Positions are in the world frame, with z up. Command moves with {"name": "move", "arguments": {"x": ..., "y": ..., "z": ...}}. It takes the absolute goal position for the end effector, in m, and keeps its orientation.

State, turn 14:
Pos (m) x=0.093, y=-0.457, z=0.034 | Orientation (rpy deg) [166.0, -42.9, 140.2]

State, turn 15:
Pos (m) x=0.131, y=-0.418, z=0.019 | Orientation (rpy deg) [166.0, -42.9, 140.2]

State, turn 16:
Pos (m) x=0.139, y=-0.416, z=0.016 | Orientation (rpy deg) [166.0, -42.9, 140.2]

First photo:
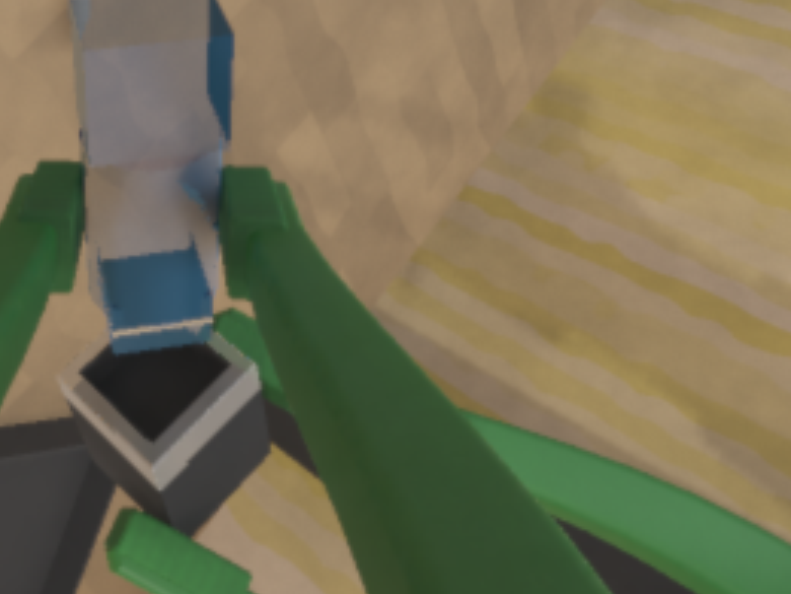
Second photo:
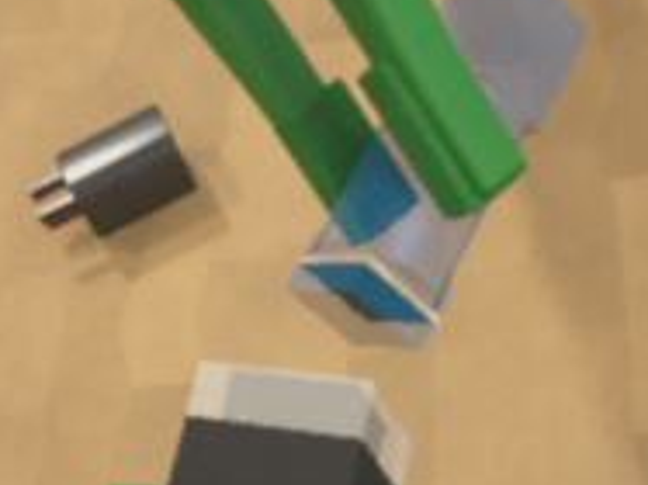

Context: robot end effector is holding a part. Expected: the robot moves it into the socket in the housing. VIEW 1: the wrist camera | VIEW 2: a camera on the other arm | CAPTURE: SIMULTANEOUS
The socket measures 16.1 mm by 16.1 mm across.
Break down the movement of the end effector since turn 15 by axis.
x=0.008, y=0.002, z=-0.003
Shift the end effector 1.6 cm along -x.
{"name": "move", "arguments": {"x": 0.123, "y": -0.416, "z": 0.016}}
